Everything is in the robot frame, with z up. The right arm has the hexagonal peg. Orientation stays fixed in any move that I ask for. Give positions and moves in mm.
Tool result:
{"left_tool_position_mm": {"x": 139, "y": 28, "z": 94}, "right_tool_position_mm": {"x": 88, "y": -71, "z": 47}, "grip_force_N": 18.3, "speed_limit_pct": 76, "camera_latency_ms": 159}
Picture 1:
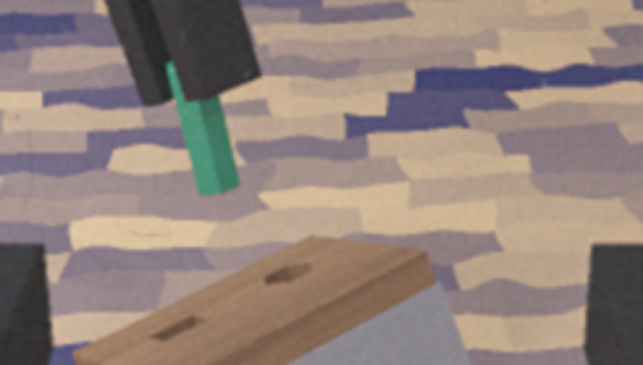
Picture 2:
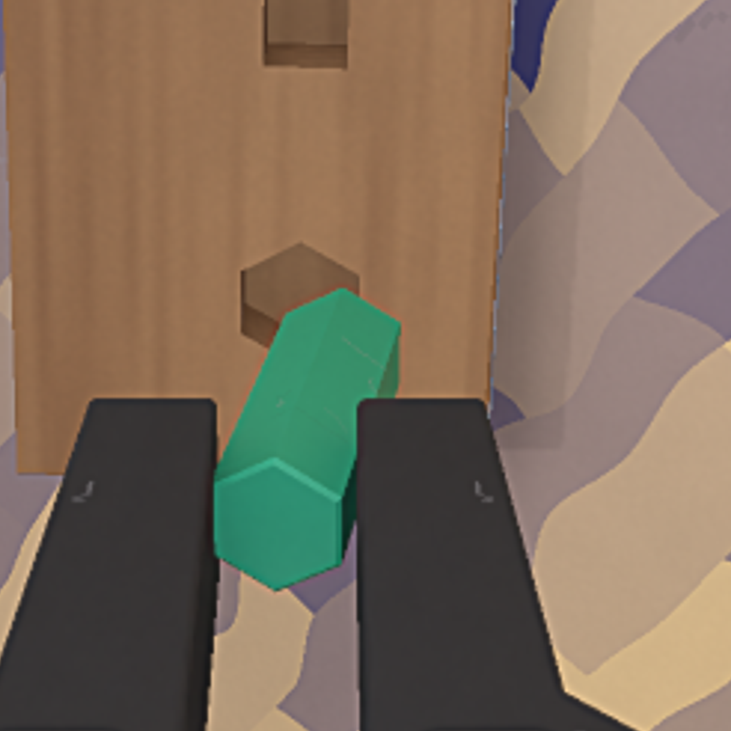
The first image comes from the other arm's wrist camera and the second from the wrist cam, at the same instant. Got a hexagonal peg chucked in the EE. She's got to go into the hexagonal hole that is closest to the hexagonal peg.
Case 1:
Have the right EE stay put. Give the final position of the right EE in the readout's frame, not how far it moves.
{"x": 88, "y": -71, "z": 47}
